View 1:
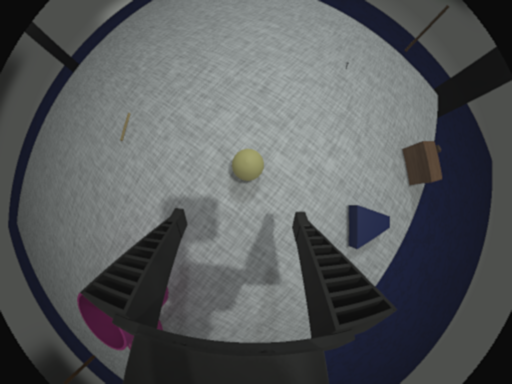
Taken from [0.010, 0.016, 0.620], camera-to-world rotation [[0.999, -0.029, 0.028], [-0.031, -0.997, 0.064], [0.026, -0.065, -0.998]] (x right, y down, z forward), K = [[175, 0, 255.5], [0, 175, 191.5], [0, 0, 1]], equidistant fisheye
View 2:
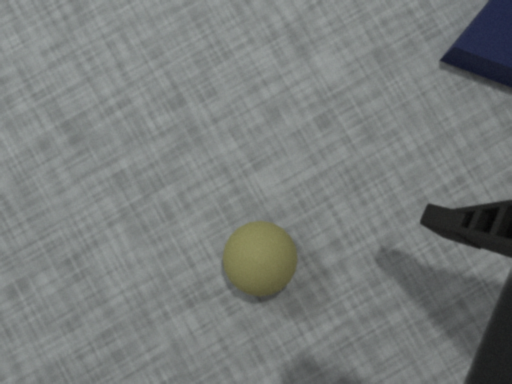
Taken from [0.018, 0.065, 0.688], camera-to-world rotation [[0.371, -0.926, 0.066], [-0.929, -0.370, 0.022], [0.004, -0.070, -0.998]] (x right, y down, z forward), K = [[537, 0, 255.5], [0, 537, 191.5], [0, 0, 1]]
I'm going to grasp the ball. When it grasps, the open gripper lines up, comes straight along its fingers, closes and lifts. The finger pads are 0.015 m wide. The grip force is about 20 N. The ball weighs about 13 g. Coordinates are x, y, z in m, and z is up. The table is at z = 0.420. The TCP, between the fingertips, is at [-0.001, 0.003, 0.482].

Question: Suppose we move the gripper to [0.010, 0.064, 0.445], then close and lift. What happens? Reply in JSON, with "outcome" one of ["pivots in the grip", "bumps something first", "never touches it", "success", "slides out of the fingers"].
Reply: {"outcome": "success"}

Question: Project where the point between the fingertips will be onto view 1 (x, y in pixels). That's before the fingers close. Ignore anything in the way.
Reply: [250, 156]
